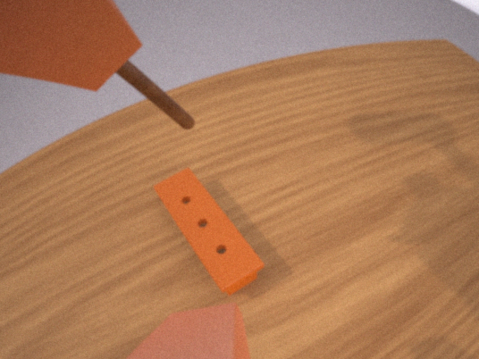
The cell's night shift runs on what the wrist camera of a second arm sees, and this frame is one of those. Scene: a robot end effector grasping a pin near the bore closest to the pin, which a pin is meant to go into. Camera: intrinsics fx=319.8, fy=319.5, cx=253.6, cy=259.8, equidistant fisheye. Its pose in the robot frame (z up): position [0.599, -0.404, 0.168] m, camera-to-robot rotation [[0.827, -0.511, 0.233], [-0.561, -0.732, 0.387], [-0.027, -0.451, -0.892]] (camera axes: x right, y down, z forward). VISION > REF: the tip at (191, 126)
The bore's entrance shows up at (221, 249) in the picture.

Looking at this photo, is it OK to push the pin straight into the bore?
No. Swing the pin's top 26° right and 7° away from the camera, pivoting on its tip. Then push it straight in.
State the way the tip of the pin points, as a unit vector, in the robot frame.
[0.45, -0.04, -0.89]
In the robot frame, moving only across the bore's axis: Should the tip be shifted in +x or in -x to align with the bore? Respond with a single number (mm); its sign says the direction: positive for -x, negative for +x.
-0.3
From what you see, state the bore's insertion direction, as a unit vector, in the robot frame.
[0.00, 0.00, -1.00]
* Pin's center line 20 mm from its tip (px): (152, 92)
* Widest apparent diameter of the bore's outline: 11 px
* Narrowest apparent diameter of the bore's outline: 9 px
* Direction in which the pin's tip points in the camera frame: [0.42, 0.20, 0.89]
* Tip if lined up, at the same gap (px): (192, 126)
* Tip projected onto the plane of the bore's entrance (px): (220, 249)
